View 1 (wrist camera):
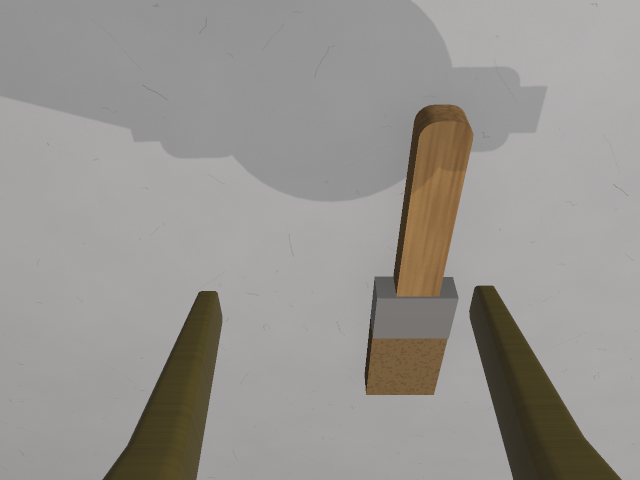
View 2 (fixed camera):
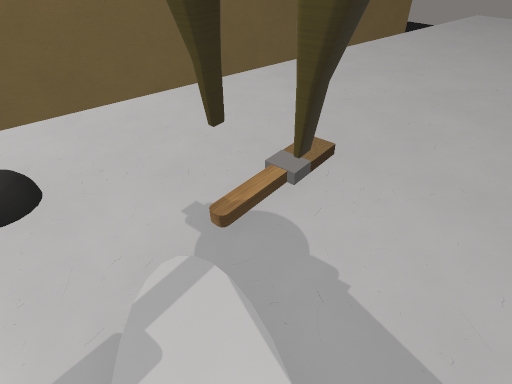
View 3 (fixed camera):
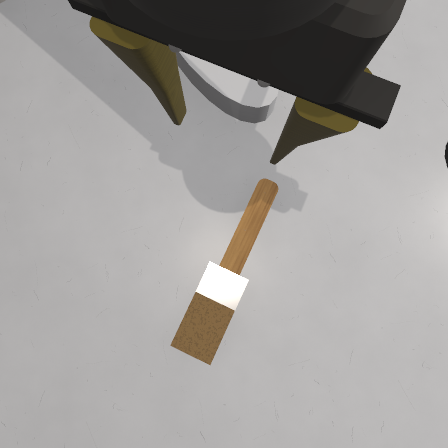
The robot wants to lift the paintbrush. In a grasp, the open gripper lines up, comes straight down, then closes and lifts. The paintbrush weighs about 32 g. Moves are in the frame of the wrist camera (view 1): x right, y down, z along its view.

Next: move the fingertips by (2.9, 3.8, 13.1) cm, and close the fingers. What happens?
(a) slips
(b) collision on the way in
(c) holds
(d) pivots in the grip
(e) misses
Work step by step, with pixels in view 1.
Open fingertips: (331, 353) and (456, 351)
Their height above the table: 0.9 cm
Way in: clear.
The fingers overlap it by 0.3 cm from their tips.
Width at the pads: 3.4 cm
Once gripped, the pads press on it about 5° from head-on.
Weight: about 32 g
Center of mass: (414, 292), 3.7 cm horizontally from the middle of where it's gripped
The pads can hold that.
Answer: c
